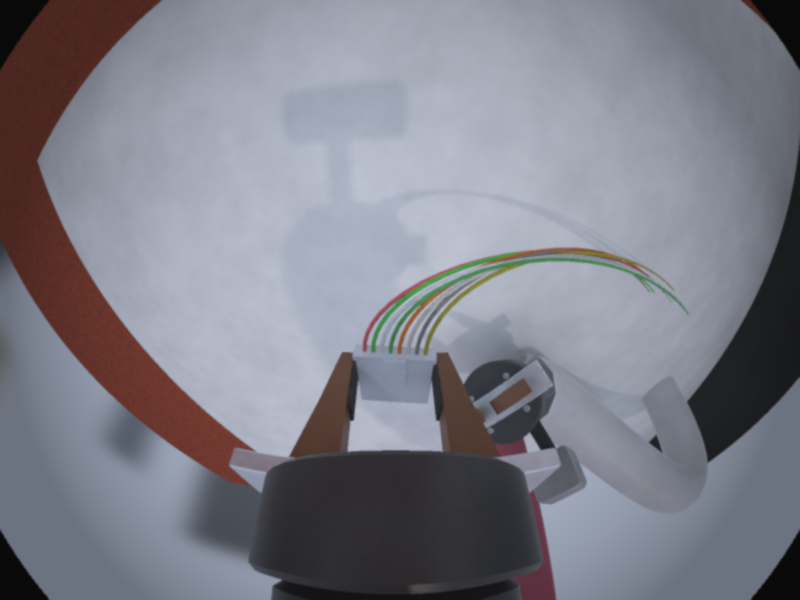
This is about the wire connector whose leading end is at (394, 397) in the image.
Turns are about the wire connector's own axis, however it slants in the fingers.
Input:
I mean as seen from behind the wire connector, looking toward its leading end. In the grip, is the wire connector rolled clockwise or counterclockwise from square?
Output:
clockwise
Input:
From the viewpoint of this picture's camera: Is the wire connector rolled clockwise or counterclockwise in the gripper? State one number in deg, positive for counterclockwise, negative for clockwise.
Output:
-4
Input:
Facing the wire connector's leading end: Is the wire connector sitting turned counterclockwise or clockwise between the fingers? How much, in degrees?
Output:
counterclockwise, 4 degrees
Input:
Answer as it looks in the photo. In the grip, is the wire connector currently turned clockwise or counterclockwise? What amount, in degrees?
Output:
clockwise, 4 degrees
